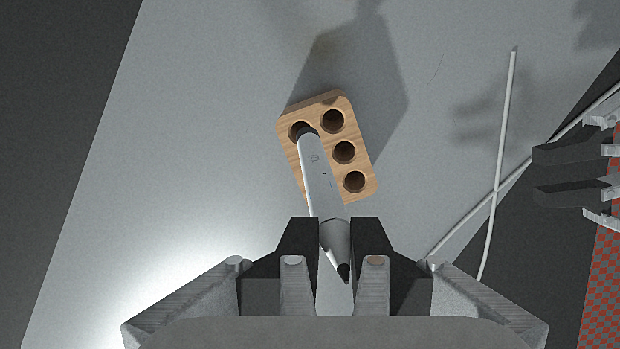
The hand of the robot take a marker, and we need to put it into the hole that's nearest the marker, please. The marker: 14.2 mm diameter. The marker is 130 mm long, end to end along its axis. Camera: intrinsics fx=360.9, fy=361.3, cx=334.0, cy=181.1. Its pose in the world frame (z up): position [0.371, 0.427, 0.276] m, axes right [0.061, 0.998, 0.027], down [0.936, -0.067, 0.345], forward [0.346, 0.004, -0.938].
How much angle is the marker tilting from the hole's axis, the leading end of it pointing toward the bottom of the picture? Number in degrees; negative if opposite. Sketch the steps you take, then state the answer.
Leading end at (307, 137)
50 mm back along its center line: (316, 170)
If it were straight, that would be at (302, 160)
The difference has a component of 10.5 px toward the bottom of the picture
At about 1.97 px/mm, that's 10.5 / 1.97 = 5.3 mm
Its tail end leans asin(5.3 / 50) = 6° that way, so its leading end points toward the top of the picture
Answer: -6
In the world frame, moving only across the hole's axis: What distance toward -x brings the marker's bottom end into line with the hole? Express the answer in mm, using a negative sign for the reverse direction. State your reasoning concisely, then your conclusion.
Move to the right ≈ -4.9 mm, along [0.06, 1.00, 0.00]
Move toward the bottom of the picture ≈ 1.1 mm, along [1.00, -0.06, 0.00]
x: -4.9 × 0.06 + 1.1 × 1.0 = 0.8 mm
Answer: -0.8
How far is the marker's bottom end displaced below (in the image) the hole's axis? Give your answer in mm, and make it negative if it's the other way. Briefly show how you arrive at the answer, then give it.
Leading end at (307, 137), hole at (301, 132)
Gap along the axis ≈ 18.2 mm
Pushed straight in, it lands at (308, 130)
Its miss has a component of 1.7 px toward the top of the picture
Scale that way ≈ 1.5 px/mm
Offset = 1.7 / 1.5 = 1.1 mm
Answer: -1.1
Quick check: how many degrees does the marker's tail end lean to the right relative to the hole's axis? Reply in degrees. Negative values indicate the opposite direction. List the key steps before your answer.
Leading end at (307, 137)
50 mm back along its center line: (316, 170)
If it were straight, that would be at (302, 160)
The difference has a component of 13.4 px to the right
At about 2.06 px/mm, that's 13.4 / 2.06 = 6.5 mm
Its tail end leans asin(6.5 / 50) = 7° that way, so its leading end points to the left
Answer: 7
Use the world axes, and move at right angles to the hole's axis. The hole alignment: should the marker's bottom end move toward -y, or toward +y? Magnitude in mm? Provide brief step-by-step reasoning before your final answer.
Move to the right ≈ -4.9 mm, along [0.06, 1.00, 0.00]
Move toward the bottom of the picture ≈ 1.1 mm, along [1.00, -0.06, 0.00]
y: -4.9 × 1.0 + 1.1 × -0.06 = -5.0 mm
Answer: 5.0 mm -y
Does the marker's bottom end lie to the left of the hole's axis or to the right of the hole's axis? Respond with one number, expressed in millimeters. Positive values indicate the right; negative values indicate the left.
4.9
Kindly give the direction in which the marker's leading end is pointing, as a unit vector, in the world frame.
[-0.11, -0.12, -0.99]
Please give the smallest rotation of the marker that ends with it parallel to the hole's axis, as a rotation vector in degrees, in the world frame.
[7, -7, 0]
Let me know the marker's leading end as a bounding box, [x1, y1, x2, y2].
[297, 127, 317, 146]
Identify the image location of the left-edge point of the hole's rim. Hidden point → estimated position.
(290, 132)
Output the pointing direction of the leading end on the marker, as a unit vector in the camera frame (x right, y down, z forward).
[-0.16, -0.44, 0.88]
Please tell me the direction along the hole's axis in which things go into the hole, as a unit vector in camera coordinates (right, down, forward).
[-0.03, -0.35, 0.94]
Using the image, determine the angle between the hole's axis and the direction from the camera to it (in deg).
13
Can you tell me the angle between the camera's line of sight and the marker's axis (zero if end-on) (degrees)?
20
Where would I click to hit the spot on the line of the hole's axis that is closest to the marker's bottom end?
(299, 138)
